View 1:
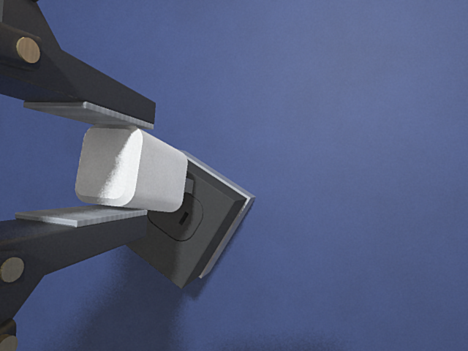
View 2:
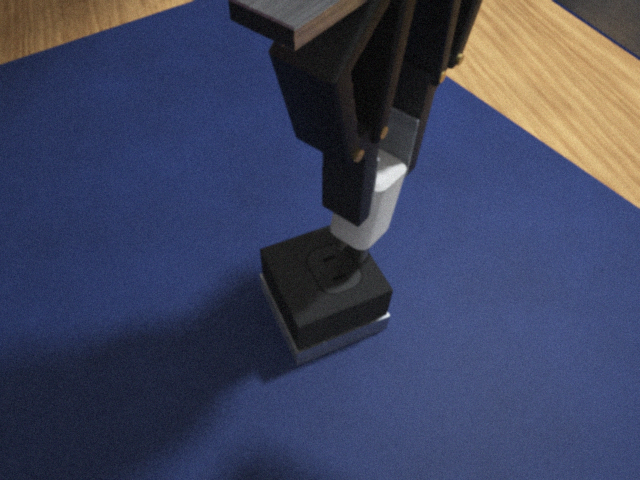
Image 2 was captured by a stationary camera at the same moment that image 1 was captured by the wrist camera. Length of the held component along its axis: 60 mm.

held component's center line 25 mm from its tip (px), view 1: (155,178)
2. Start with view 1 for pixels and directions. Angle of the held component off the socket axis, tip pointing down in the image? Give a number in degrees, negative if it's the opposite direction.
8
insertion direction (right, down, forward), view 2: [-0.03, 0.60, 0.80]
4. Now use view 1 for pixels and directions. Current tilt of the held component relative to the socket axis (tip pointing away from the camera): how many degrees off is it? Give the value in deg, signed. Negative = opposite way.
2
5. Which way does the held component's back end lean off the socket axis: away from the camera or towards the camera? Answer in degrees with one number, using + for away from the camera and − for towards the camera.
-2
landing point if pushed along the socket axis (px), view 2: (352,254)
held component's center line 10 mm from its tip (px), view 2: (356,240)
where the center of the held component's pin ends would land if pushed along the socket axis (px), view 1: (180,185)
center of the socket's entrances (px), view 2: (334,267)
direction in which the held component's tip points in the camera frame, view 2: [-0.12, 0.67, 0.73]
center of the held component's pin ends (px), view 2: (352,253)
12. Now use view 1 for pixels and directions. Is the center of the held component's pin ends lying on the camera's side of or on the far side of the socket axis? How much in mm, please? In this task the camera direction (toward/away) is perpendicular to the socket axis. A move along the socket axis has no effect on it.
5 mm to the camera's side
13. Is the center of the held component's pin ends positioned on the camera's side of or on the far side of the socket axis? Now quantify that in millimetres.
5 mm to the camera's side
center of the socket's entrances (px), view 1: (173,211)
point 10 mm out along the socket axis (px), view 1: (164,213)
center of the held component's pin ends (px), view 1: (179,185)
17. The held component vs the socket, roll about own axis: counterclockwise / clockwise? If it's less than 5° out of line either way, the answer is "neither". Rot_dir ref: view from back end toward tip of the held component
counterclockwise
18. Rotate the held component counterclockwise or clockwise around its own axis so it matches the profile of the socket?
clockwise
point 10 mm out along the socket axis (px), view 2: (334,256)
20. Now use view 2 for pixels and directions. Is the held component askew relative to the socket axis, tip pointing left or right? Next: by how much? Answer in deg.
5° left
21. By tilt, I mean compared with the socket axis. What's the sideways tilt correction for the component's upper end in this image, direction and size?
Left, 5°
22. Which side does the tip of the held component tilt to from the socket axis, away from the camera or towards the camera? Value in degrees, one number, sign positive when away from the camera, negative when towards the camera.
-6
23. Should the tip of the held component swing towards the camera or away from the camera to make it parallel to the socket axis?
away
